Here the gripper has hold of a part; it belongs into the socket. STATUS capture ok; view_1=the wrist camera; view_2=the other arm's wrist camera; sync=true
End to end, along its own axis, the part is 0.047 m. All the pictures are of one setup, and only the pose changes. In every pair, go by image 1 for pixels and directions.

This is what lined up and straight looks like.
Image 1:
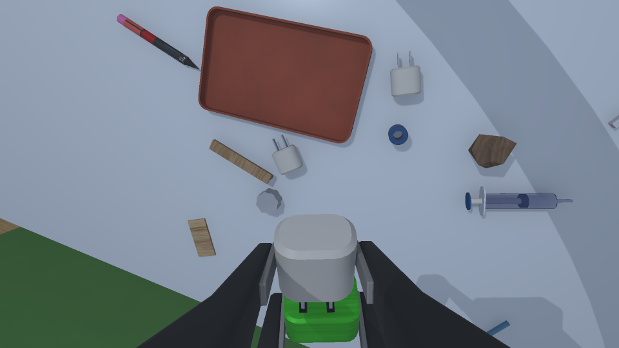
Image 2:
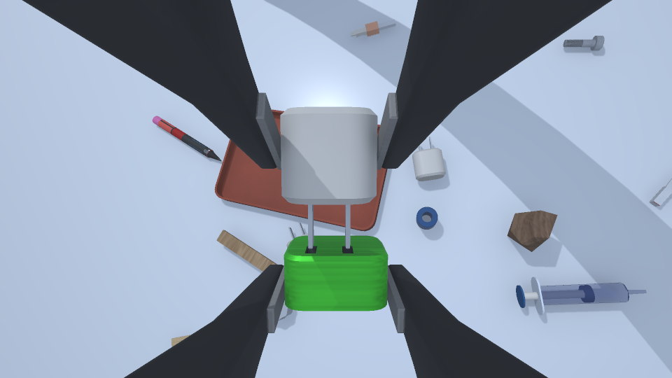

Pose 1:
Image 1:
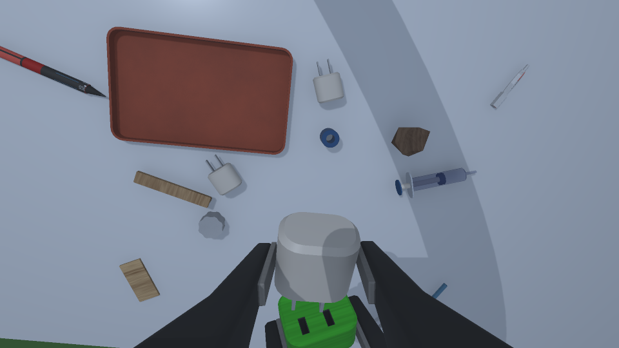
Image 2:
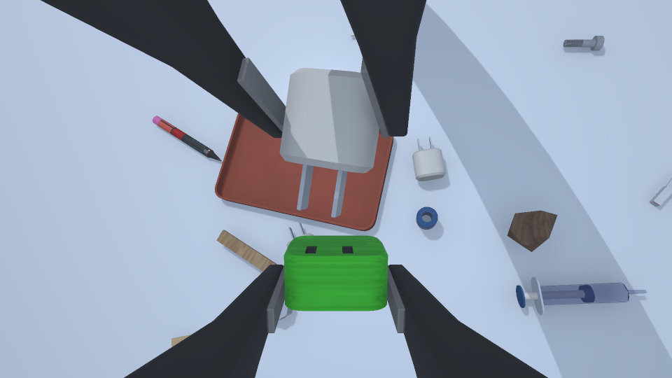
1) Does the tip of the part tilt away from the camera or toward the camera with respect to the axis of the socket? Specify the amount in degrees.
Toward, 3°
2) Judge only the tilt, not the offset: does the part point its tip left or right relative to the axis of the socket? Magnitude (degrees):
Left, 8°
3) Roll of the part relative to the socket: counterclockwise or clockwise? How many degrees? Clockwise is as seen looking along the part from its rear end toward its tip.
Clockwise, 18°
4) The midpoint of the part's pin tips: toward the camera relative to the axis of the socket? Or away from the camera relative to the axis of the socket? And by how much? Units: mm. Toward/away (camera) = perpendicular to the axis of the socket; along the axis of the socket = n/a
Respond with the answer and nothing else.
Away, 0.5 mm

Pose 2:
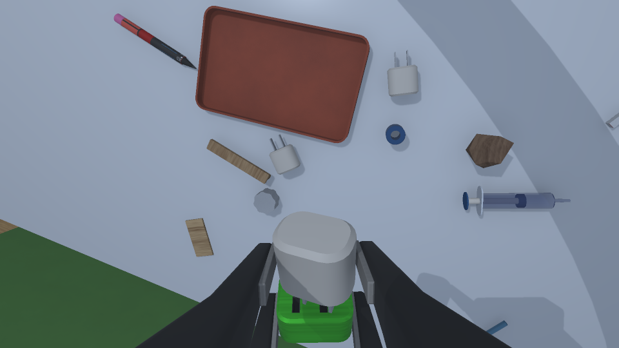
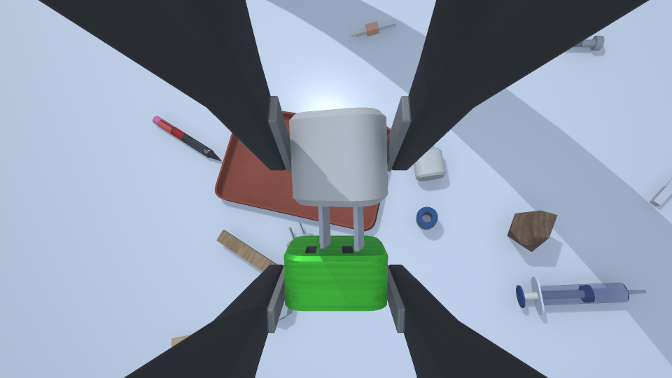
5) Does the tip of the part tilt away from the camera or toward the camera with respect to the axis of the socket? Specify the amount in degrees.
0°
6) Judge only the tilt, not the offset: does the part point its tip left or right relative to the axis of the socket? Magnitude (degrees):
Right, 2°
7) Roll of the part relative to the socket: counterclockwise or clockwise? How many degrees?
Clockwise, 22°
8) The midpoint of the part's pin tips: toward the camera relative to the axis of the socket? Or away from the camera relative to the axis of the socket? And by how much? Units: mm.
Away, 0.2 mm

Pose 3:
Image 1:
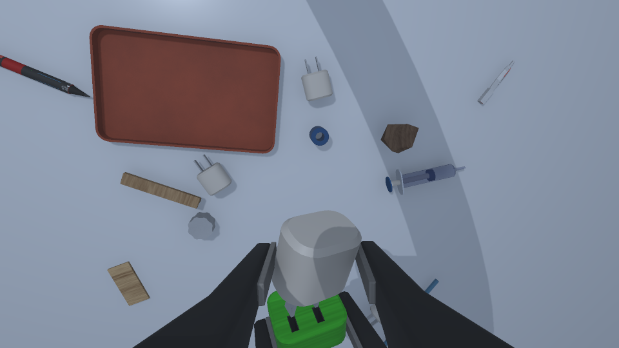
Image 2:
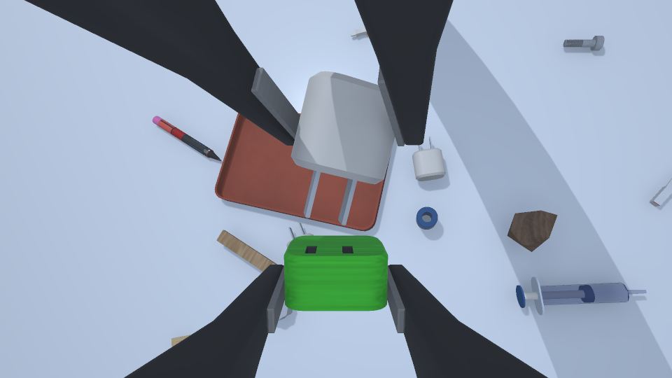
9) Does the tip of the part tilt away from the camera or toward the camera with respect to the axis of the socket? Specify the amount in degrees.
Toward, 5°
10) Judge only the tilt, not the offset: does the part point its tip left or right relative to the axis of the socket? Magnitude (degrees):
Left, 13°
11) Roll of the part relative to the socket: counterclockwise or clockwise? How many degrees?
Counterclockwise, 11°
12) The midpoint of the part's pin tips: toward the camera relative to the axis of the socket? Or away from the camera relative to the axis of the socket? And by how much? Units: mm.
Toward, 0.5 mm
